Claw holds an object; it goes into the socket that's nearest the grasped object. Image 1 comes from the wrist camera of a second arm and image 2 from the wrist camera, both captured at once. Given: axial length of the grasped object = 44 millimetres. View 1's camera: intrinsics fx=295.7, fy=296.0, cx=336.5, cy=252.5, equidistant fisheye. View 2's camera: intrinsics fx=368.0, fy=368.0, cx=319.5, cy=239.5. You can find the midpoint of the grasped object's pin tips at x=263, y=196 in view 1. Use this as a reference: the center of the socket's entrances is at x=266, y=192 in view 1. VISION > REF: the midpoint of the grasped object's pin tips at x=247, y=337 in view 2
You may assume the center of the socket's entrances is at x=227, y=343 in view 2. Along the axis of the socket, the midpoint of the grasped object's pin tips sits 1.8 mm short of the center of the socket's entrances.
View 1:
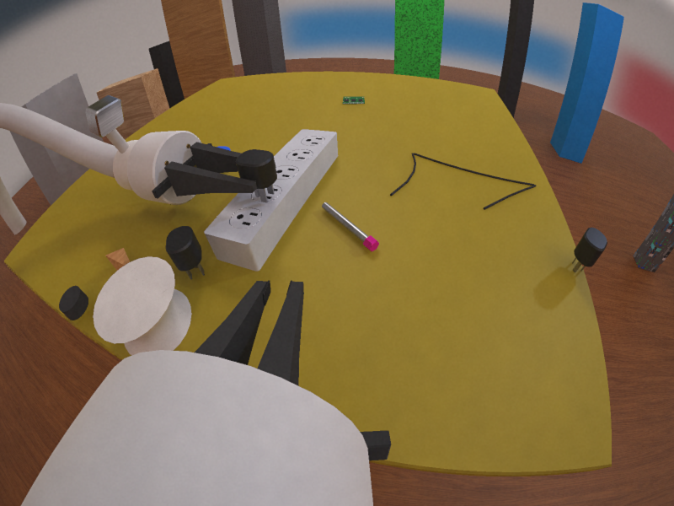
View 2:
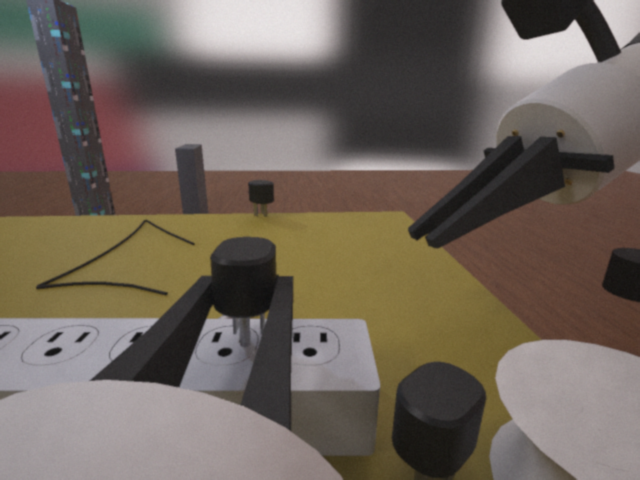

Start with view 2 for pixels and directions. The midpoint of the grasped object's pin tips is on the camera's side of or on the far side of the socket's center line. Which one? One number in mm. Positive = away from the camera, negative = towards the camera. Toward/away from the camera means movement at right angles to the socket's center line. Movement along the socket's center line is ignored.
0
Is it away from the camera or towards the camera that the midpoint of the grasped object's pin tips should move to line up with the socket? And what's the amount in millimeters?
0 mm
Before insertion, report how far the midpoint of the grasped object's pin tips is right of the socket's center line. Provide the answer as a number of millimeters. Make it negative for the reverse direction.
9
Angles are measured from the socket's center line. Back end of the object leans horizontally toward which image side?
Right
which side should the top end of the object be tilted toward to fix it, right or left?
left
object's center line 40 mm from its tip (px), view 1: x=254, y=160
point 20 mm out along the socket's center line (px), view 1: x=261, y=175
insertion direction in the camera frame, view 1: [0.05, 0.67, 0.74]
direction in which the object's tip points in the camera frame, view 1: [0.02, 0.65, 0.76]
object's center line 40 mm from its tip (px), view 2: x=244, y=256
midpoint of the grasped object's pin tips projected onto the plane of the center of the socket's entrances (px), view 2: x=247, y=340
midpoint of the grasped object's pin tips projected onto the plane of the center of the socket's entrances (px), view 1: x=263, y=198
